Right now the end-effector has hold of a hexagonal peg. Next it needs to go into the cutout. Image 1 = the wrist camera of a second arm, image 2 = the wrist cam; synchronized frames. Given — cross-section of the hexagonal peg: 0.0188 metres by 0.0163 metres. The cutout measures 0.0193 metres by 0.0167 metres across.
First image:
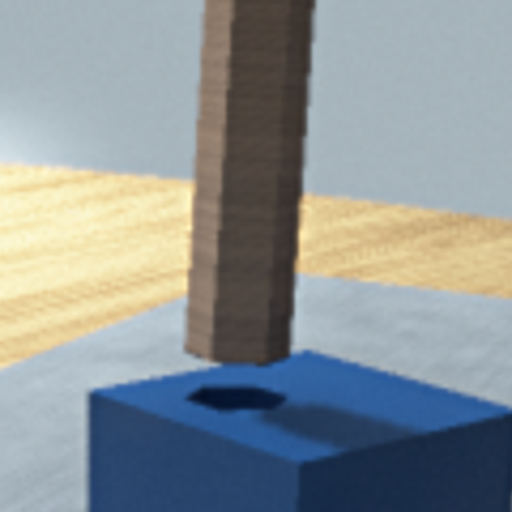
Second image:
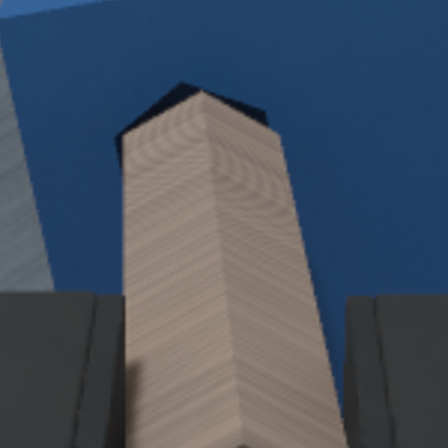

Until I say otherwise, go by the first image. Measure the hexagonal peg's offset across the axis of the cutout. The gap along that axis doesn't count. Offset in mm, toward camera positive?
-1.2 mm

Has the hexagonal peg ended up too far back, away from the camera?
Yes

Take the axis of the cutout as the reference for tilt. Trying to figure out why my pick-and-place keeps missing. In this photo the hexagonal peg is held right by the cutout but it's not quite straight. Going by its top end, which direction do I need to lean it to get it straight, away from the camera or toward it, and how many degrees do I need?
Toward the camera, 2°

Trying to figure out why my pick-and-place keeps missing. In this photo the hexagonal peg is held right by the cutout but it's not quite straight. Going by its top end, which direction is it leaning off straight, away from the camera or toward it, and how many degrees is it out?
Away from the camera, 2°

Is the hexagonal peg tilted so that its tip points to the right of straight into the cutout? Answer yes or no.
no

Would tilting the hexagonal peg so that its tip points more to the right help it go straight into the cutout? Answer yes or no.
yes
